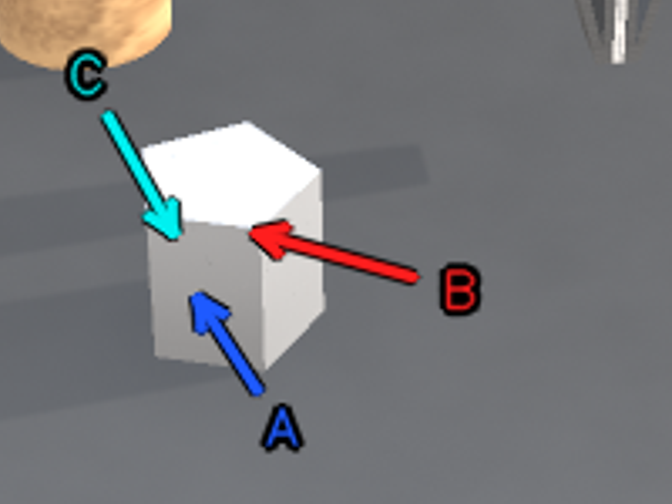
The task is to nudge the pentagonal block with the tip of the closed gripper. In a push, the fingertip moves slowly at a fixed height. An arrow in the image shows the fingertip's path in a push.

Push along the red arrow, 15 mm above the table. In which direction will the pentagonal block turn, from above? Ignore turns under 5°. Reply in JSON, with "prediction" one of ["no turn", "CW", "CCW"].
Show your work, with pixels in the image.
The push goes from (413, 277) to (256, 233).
In the image, it goes mostly left.
The center of mass is at (226, 247). Projected to the push's height, it's at (227, 265).
The push's line passes above the center of mass.
Pushing left, above the center of mass, turns it counterclockwise.
Answer: {"prediction": "CCW"}
